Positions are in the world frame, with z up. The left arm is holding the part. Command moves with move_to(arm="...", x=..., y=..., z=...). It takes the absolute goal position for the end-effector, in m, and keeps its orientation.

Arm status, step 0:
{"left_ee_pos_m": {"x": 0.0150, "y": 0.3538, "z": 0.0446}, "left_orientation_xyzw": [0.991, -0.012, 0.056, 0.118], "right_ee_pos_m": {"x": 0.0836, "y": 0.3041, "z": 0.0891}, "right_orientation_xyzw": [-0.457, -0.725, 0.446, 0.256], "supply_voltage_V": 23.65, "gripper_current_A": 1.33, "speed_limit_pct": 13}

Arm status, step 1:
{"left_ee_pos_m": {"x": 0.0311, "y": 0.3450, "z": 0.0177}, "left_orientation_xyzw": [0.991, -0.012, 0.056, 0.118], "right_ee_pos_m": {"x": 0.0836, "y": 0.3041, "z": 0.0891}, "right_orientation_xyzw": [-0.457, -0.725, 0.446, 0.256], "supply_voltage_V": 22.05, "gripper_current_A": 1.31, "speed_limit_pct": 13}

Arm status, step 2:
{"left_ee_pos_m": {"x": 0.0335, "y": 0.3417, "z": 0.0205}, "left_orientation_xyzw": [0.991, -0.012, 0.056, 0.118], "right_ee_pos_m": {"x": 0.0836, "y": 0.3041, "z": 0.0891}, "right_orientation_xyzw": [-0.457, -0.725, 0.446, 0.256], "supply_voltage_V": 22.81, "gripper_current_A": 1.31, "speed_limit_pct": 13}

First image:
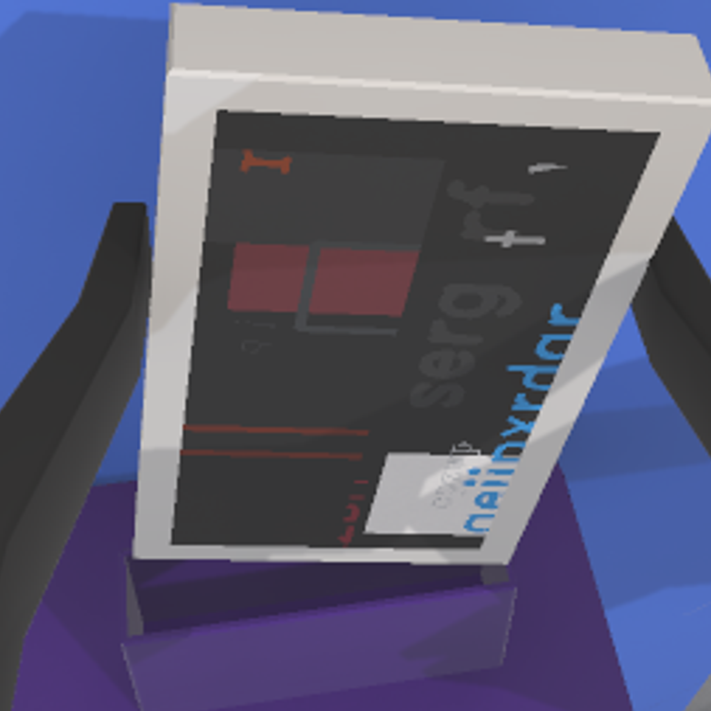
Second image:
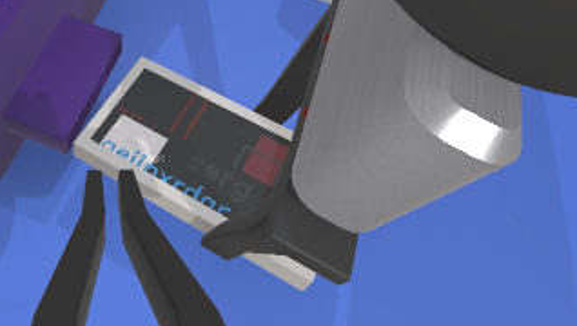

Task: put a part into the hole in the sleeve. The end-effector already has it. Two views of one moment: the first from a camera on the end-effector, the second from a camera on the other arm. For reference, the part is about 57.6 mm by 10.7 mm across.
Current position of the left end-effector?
{"x": 0.0335, "y": 0.3417, "z": 0.0205}
